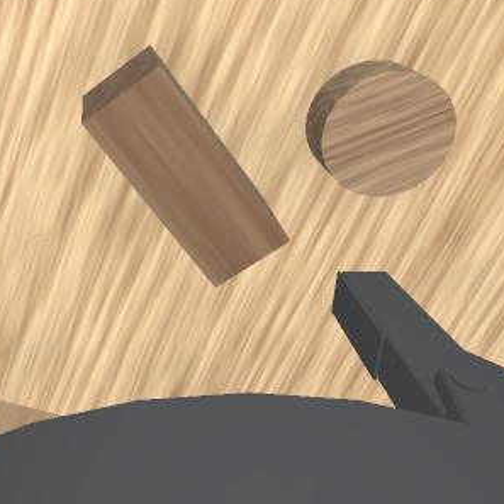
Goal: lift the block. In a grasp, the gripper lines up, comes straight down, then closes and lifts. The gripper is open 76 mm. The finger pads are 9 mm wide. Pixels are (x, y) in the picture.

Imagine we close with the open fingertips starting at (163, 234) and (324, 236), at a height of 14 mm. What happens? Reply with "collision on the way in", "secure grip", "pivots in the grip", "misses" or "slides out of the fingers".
slides out of the fingers
